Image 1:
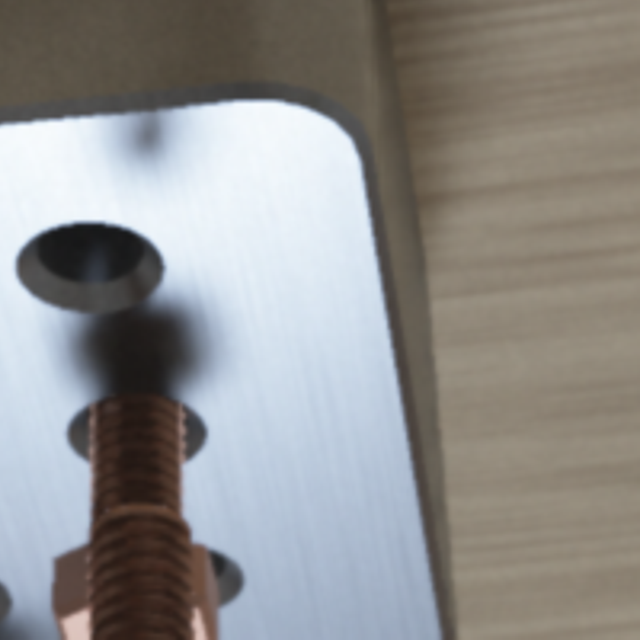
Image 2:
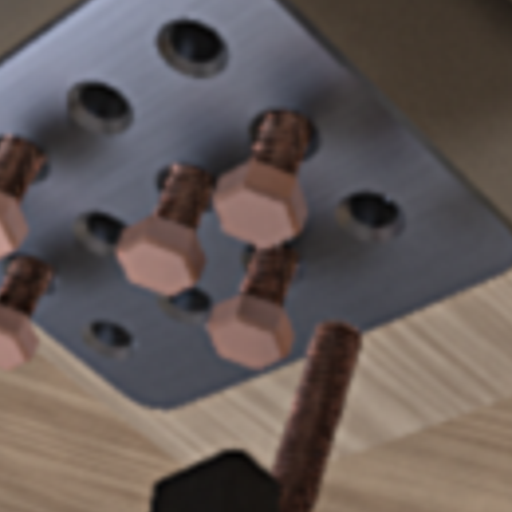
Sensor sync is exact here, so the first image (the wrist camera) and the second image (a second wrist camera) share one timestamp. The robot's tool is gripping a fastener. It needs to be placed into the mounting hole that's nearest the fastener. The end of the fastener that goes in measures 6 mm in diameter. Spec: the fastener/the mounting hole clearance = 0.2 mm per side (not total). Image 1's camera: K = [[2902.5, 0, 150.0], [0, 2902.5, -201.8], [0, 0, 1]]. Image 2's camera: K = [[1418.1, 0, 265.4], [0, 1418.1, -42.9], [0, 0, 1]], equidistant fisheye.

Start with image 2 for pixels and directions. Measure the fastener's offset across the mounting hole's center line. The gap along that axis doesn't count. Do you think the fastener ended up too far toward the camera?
No

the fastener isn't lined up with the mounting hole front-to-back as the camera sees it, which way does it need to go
forward, toward the camera

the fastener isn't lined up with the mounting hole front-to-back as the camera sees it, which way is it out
back, away from the camera

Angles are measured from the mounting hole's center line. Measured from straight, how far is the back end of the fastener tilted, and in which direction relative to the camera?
2°, away from the camera

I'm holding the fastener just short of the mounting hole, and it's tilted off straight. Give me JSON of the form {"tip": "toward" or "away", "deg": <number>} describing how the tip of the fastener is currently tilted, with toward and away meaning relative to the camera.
{"tip": "toward", "deg": 2}

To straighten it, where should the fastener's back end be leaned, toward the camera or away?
It should be leaned toward the camera.
